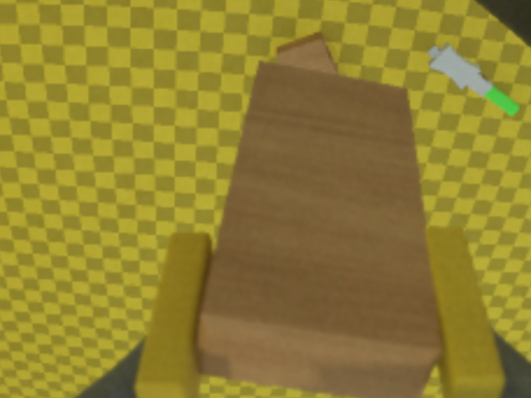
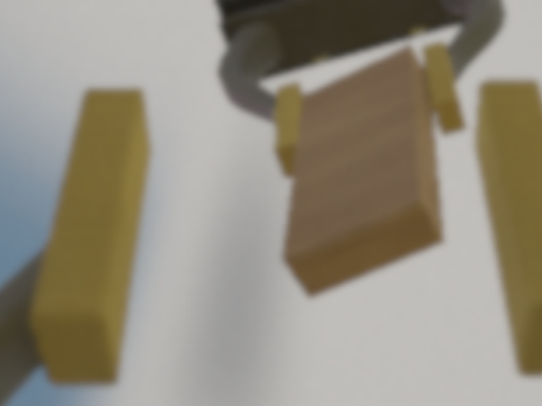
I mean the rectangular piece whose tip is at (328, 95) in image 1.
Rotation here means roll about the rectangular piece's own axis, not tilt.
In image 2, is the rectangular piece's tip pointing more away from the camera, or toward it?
toward
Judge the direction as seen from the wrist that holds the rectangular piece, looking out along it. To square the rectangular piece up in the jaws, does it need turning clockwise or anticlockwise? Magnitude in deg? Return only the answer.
11.5° anticlockwise
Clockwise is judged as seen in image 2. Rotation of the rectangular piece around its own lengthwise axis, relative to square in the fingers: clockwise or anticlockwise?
anticlockwise
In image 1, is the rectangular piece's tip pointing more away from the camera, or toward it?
away
